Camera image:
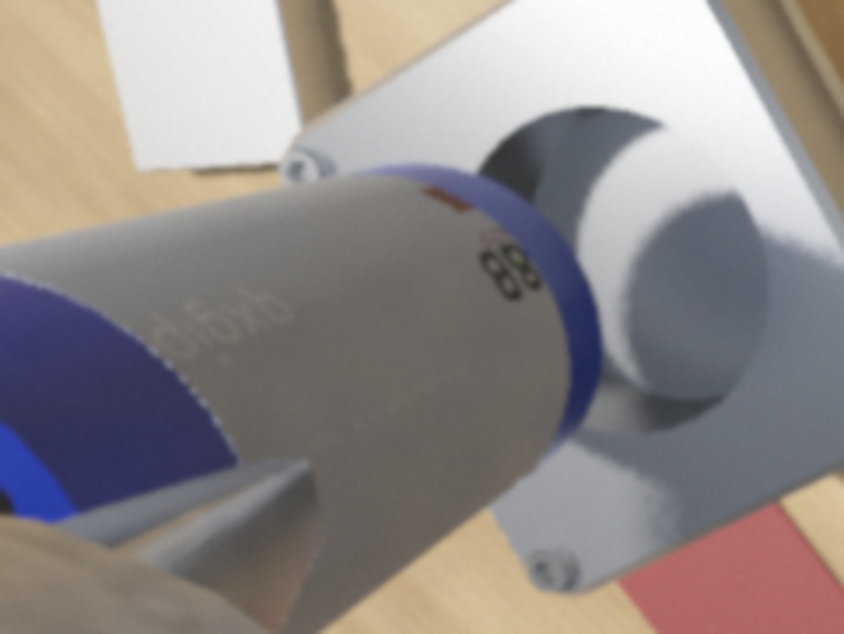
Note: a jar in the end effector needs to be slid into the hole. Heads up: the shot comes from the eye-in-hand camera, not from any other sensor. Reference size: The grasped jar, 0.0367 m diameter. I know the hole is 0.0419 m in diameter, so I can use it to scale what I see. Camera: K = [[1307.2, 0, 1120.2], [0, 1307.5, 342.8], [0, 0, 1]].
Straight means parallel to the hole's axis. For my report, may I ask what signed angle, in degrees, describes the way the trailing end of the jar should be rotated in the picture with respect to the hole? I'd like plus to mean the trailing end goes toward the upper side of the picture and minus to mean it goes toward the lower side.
+3°

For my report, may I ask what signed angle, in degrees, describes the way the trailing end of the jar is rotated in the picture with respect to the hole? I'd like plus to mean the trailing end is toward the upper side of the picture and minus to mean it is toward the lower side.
-3°

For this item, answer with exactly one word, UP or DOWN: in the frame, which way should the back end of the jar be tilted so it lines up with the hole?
UP

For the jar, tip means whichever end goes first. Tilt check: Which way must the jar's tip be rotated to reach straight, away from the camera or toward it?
The tip must be rotated 6° toward the camera.

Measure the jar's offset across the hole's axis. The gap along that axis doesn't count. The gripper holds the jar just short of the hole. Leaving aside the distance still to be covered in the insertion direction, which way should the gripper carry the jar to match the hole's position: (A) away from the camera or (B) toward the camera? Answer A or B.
B
